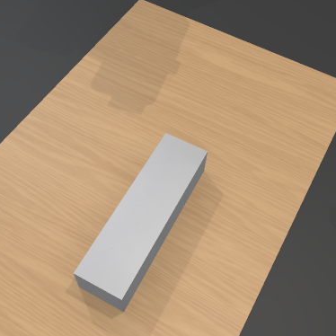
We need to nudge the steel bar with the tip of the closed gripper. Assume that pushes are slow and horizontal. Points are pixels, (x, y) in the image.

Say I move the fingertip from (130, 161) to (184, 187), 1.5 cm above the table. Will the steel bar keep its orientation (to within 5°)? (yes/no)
no
